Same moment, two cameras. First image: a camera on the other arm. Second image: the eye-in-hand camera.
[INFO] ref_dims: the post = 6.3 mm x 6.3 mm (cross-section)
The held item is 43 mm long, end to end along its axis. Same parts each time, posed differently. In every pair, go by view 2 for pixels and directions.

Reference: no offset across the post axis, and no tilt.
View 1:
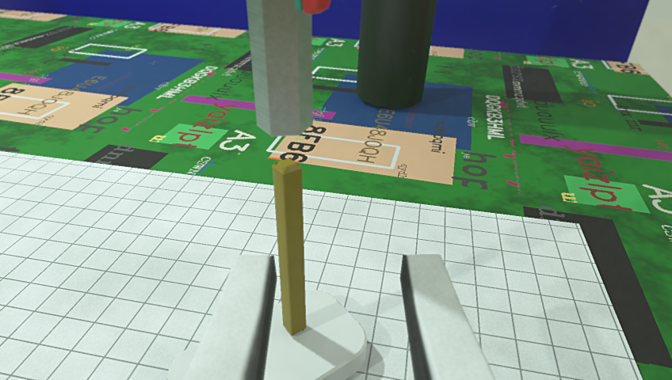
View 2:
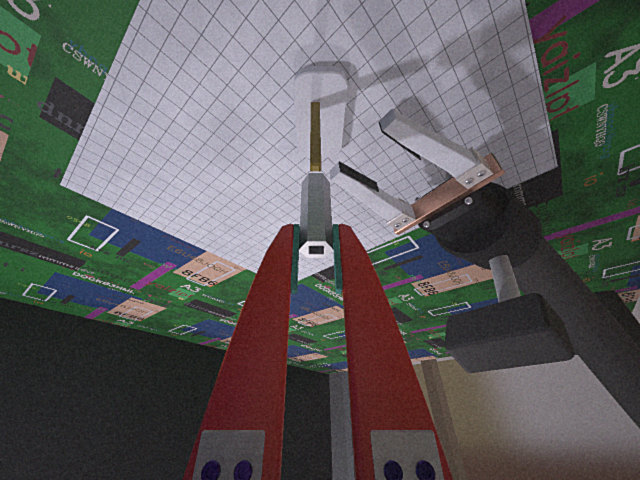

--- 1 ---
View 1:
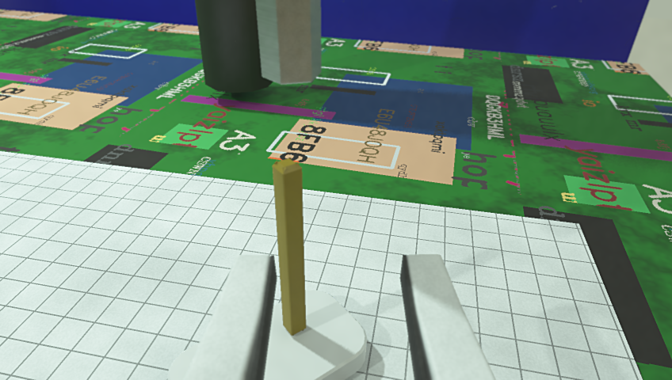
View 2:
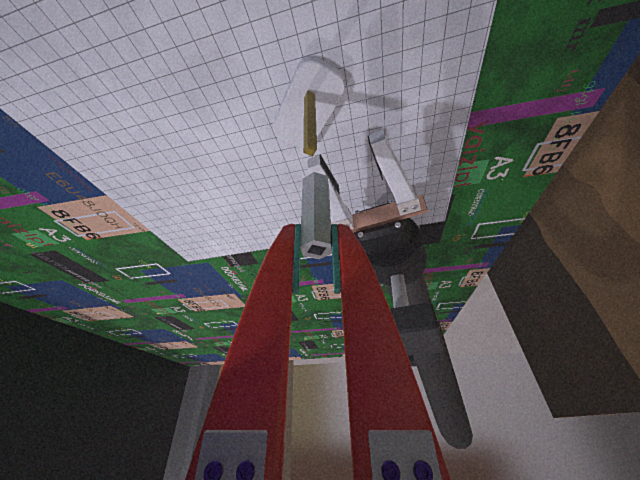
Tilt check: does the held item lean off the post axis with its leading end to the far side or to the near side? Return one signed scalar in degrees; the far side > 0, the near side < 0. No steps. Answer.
0.1

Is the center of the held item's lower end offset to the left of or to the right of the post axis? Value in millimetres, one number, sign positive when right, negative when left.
2.9

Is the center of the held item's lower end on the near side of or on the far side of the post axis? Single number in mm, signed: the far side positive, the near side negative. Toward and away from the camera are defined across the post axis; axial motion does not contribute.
0.3
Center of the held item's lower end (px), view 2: x=316, y=182
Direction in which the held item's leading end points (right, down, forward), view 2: [0.00, -0.80, 0.60]

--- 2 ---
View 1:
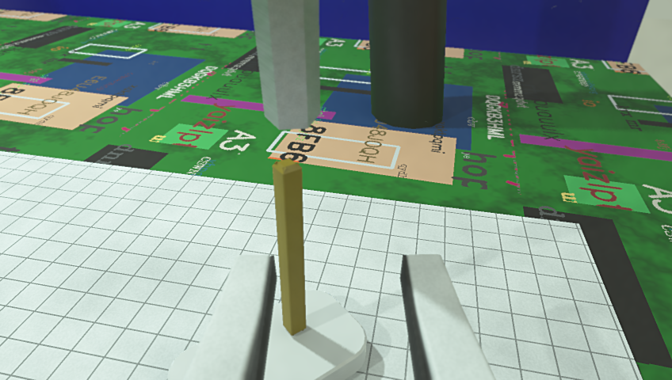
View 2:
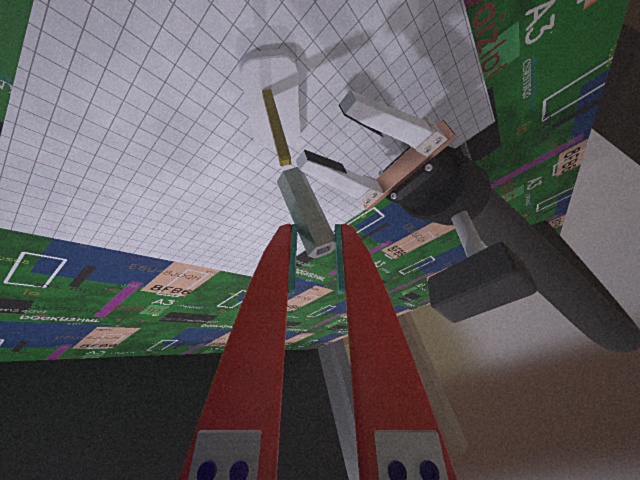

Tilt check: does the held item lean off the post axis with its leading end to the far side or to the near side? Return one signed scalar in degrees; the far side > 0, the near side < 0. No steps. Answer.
-7.6

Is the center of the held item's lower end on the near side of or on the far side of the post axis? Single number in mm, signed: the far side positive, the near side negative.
-2.4
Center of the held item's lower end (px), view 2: x=290, y=177
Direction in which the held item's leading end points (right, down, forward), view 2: [-0.37, -0.84, 0.39]

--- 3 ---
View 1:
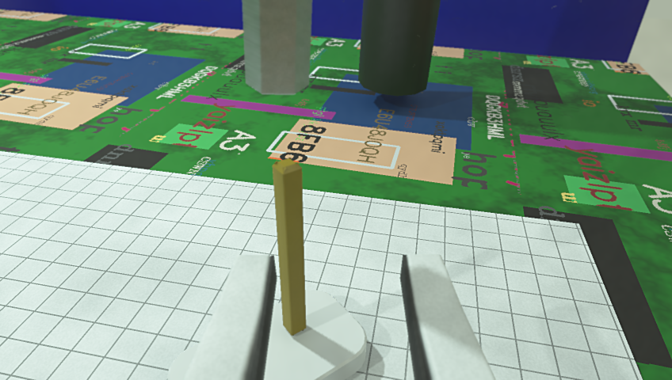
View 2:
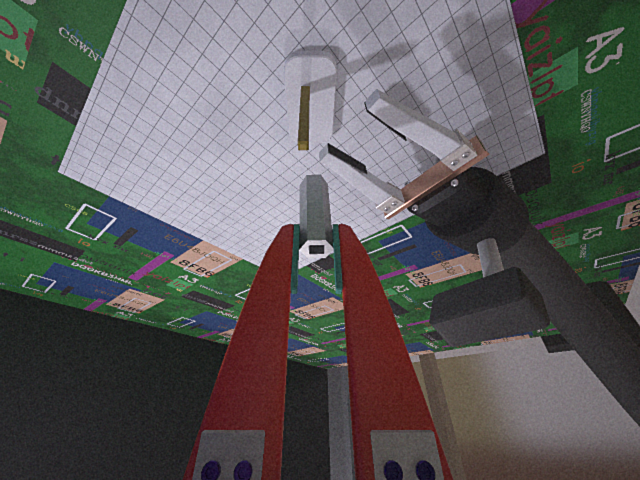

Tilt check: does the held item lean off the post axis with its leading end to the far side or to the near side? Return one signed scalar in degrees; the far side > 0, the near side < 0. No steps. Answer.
2.4

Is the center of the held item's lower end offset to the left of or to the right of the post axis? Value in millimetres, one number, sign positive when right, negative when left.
6.2

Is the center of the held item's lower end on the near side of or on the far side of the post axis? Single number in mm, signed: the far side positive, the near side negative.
4.8
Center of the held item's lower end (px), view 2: x=313, y=184
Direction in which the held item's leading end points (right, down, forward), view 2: [-0.03, -0.78, 0.62]

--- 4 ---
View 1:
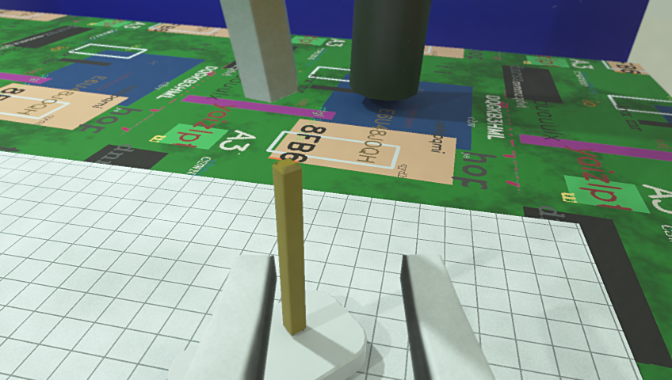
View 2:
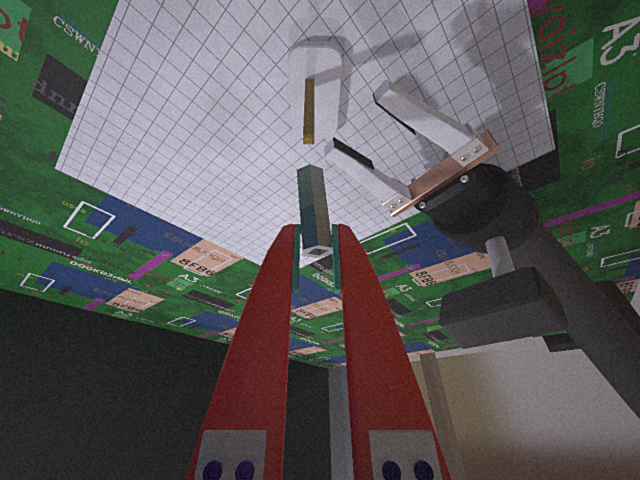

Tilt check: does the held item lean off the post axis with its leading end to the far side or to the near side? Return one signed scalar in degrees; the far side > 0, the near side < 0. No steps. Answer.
-11.1

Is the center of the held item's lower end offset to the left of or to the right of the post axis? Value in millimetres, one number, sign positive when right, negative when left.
0.6

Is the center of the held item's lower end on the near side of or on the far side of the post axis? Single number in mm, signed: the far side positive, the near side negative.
3.5
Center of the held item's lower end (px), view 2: x=309, y=173
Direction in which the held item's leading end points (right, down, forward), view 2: [-0.09, -0.90, 0.42]

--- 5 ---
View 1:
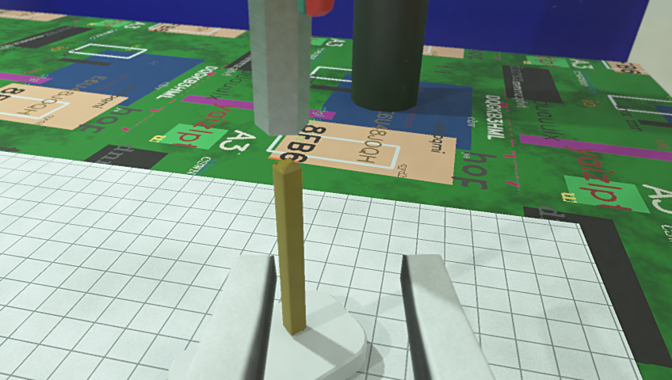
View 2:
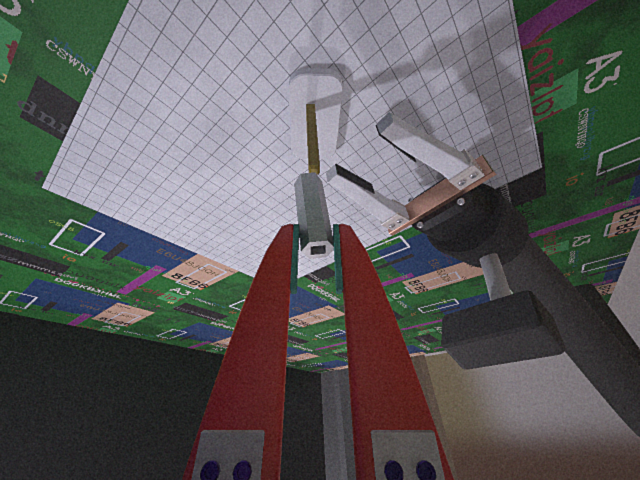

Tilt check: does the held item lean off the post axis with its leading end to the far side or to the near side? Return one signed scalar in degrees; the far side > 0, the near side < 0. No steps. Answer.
-0.5

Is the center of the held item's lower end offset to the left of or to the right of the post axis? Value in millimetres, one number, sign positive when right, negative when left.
-3.6

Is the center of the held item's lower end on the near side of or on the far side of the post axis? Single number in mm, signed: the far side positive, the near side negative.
-1.4
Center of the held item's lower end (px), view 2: x=308, y=182
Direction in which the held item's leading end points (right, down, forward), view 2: [-0.11, -0.80, 0.58]
